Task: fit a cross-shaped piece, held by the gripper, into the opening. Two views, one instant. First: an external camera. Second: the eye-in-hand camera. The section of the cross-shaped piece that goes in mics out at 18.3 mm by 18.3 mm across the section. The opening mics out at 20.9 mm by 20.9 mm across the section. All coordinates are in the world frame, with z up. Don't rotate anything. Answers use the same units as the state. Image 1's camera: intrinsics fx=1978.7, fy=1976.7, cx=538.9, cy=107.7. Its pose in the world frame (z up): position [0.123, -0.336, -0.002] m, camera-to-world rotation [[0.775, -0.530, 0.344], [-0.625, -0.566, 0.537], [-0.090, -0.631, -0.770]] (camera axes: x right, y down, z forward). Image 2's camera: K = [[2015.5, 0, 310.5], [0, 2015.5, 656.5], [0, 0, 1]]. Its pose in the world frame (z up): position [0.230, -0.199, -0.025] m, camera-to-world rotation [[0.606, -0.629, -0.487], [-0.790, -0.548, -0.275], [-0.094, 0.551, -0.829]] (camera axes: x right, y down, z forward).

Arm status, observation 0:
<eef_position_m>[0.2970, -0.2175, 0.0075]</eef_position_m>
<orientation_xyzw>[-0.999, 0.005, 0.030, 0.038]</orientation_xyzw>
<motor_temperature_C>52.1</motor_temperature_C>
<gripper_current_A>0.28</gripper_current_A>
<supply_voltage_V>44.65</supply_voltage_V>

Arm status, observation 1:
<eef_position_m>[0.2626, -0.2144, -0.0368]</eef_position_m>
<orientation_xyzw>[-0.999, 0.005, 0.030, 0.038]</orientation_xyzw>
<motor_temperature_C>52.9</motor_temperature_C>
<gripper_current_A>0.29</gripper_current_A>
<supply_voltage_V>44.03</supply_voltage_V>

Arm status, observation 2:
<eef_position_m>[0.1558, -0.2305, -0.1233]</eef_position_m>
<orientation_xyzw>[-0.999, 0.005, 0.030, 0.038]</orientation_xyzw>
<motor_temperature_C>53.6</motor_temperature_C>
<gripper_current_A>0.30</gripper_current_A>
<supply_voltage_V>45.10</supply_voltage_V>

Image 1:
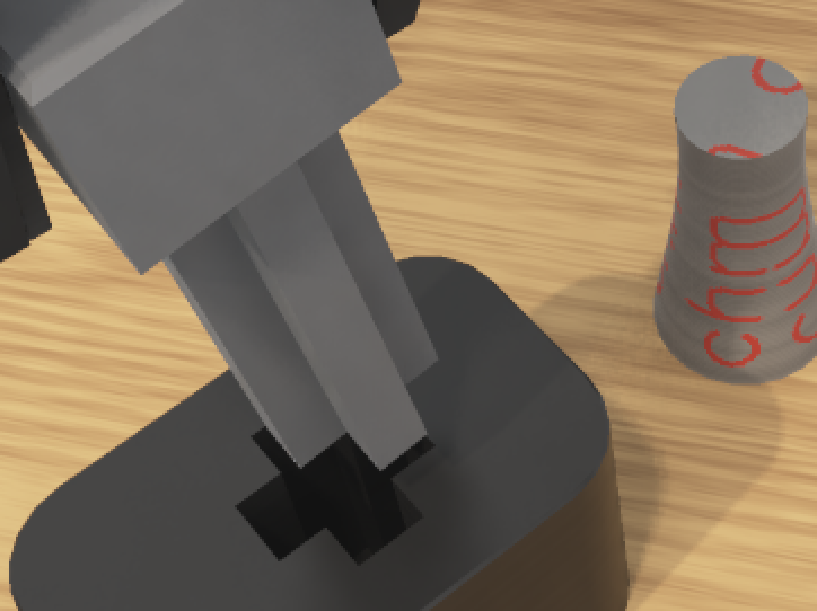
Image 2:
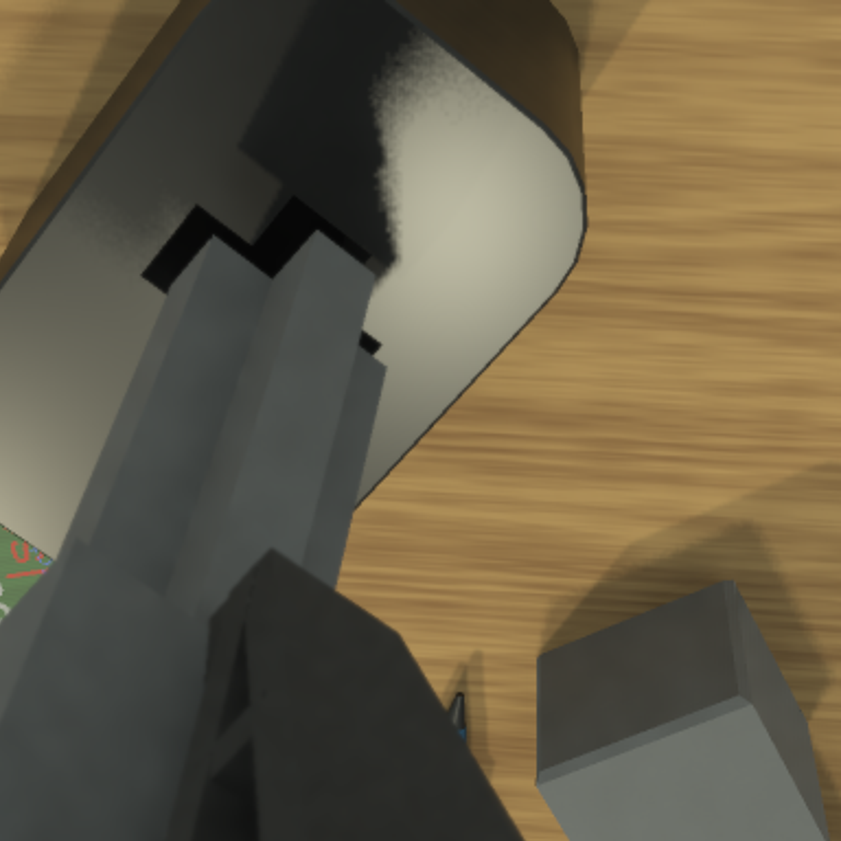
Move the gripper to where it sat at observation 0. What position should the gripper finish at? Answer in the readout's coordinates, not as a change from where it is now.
[0.2970, -0.2175, 0.0075]
